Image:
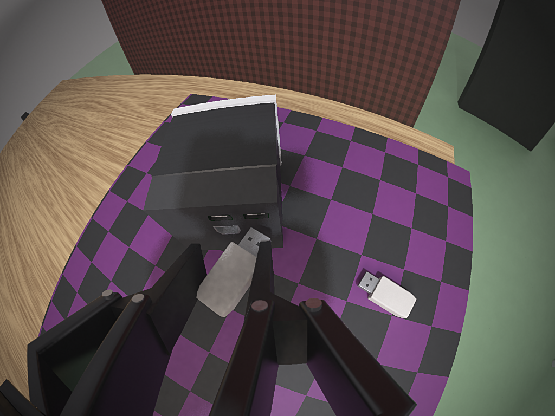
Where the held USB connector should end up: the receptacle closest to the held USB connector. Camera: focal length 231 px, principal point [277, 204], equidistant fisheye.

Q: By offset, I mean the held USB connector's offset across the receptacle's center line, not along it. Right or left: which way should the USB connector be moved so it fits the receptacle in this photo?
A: left
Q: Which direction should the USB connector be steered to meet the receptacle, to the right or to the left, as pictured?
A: It should be steered to the left.
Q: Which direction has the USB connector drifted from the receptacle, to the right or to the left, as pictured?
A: It has drifted to the right.
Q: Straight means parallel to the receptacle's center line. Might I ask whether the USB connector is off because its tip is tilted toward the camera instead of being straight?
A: Yes
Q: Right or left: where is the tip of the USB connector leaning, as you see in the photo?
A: right
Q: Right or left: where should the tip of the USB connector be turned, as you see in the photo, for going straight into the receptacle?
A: left
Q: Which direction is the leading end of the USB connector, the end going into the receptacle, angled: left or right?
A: right
